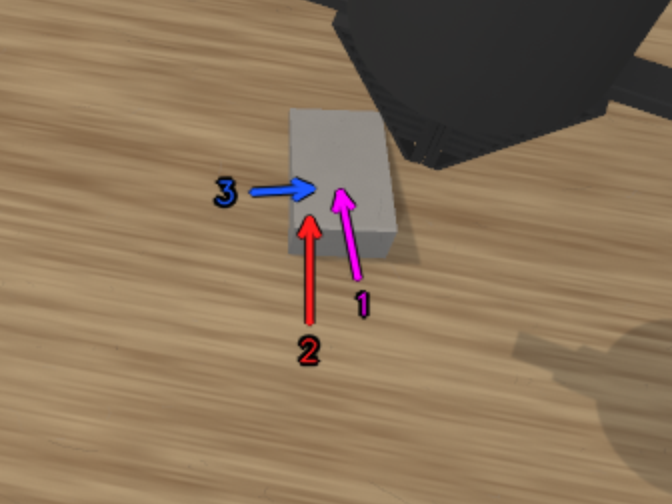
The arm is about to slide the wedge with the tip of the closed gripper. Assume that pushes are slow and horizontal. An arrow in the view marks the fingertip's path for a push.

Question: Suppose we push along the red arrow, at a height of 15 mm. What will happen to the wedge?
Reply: It slides, and turns clockwise by about 20° (seen from above).
